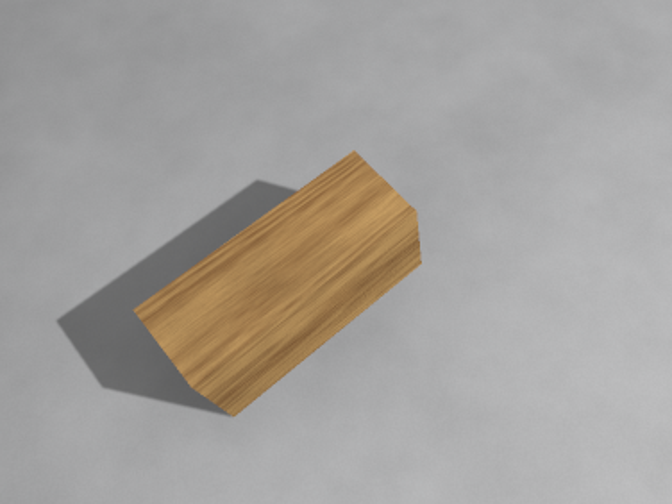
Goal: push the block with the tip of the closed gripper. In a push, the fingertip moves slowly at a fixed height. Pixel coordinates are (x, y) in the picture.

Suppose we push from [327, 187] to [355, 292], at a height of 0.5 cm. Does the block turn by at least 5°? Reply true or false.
true
